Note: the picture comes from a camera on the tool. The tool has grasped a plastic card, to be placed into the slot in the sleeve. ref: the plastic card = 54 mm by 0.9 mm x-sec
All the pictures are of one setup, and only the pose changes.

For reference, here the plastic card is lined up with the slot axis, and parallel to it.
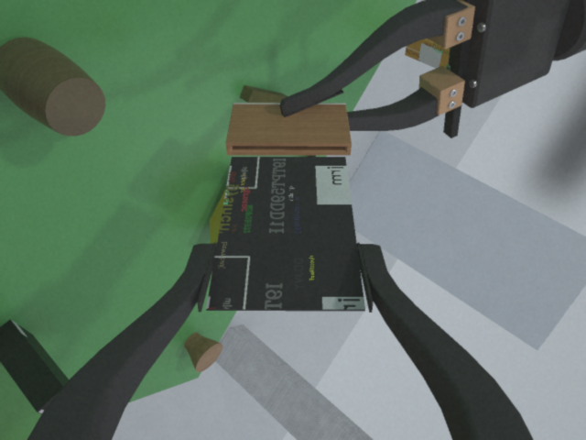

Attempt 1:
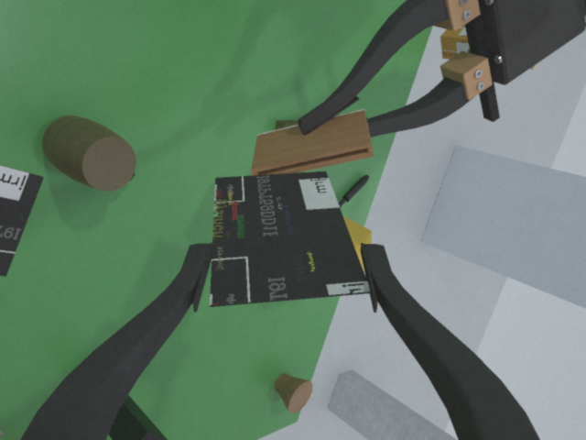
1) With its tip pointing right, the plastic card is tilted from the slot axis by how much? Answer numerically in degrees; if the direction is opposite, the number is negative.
-8
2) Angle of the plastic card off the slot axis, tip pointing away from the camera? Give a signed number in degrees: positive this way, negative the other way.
5
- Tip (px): (271, 174)
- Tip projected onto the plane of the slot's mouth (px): (272, 169)

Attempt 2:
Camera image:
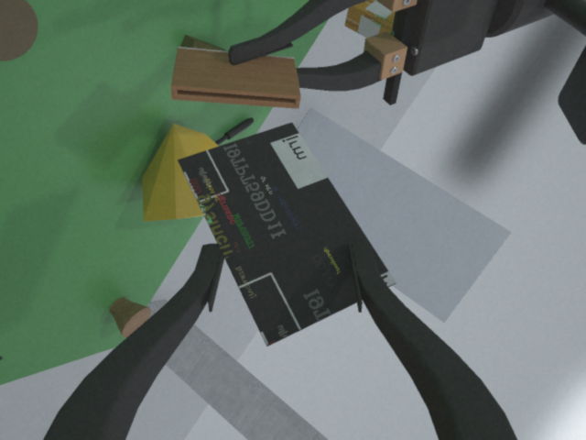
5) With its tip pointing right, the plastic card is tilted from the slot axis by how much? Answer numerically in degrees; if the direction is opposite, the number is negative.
-24
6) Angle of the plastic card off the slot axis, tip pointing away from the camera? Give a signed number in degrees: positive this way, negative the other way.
-13
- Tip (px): (237, 140)
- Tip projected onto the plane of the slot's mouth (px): (236, 103)
